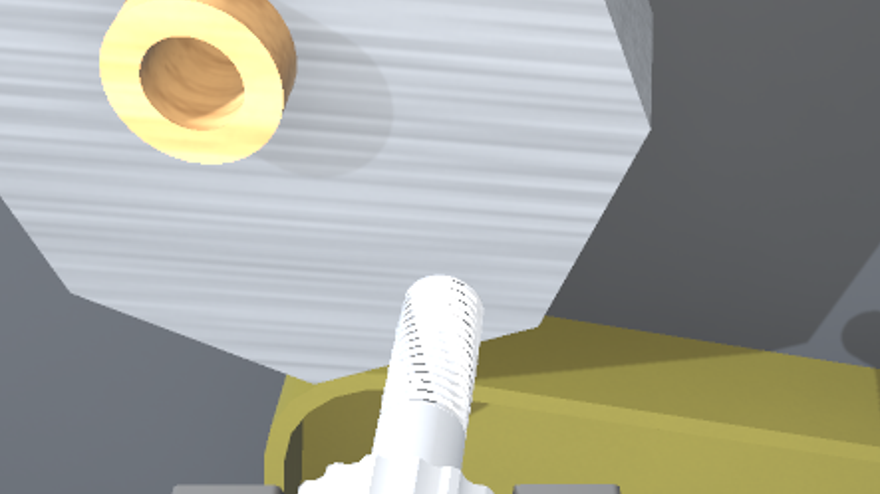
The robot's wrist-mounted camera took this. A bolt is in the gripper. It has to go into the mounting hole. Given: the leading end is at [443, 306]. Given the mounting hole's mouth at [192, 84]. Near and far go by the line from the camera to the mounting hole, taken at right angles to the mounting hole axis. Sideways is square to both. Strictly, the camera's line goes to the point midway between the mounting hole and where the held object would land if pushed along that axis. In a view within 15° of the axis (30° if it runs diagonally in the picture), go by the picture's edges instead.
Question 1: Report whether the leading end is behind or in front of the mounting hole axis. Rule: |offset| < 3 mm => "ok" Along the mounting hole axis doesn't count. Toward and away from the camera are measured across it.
Behind
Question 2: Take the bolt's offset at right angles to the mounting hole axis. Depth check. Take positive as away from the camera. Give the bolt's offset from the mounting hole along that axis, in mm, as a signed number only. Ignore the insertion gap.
+10.5
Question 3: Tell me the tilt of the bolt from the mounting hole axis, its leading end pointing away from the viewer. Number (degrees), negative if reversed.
0
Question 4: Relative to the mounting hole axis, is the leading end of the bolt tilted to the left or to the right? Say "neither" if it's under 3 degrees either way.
neither
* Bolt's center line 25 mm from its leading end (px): [413, 479]
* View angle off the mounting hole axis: 32 degrees
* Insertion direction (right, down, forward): [0.00, -0.69, 0.72]
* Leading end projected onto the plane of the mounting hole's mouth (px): [449, 274]
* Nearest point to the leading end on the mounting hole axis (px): [178, 113]
